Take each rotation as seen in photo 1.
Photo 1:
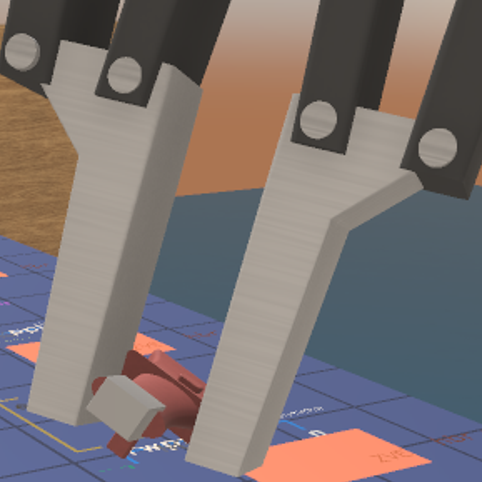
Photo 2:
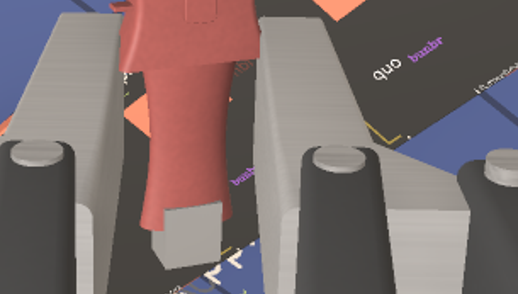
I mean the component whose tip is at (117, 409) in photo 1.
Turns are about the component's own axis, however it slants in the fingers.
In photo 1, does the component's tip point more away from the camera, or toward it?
Toward

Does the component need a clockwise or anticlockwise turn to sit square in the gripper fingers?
Anticlockwise
